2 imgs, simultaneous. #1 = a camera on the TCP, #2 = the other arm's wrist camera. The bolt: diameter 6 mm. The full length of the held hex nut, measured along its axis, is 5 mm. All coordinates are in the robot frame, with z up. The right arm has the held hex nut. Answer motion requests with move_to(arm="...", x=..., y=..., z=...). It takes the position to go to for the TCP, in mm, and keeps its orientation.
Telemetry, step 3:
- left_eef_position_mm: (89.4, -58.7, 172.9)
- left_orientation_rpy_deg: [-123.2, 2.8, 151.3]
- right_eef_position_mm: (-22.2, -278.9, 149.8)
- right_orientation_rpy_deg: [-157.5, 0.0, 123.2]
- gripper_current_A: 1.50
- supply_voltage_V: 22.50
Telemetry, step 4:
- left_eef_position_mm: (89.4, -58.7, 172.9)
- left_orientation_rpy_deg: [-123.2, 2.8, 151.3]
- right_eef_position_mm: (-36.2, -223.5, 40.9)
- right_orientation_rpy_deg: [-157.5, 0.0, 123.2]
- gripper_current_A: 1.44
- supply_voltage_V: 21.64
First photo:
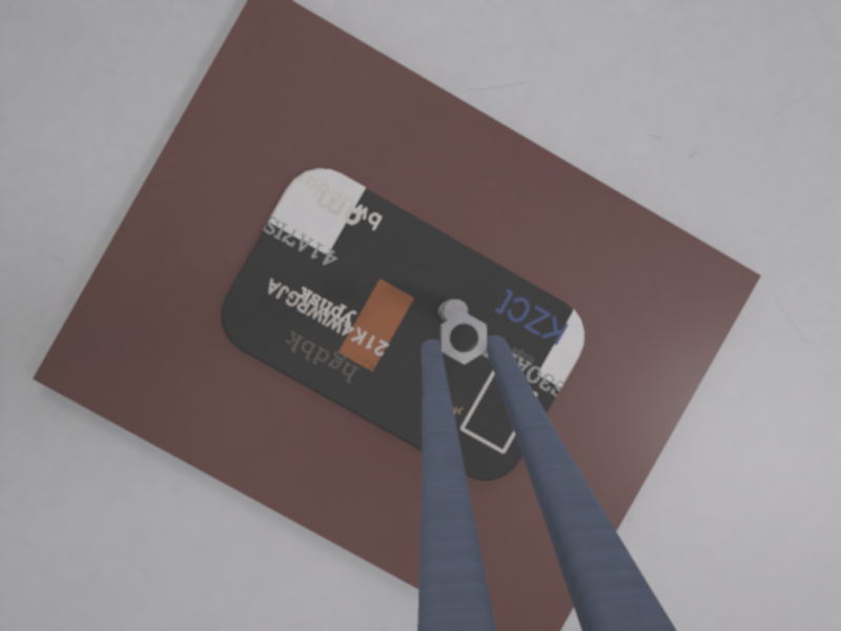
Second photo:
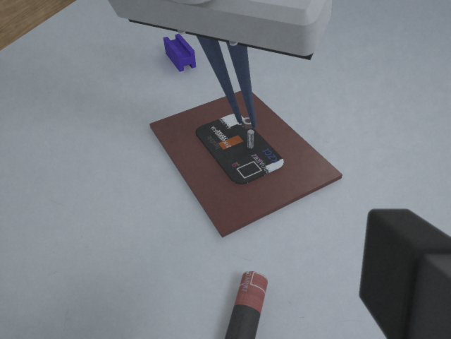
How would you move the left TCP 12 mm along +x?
move_to(arm="left", x=101.4, y=-58.7, z=172.9)
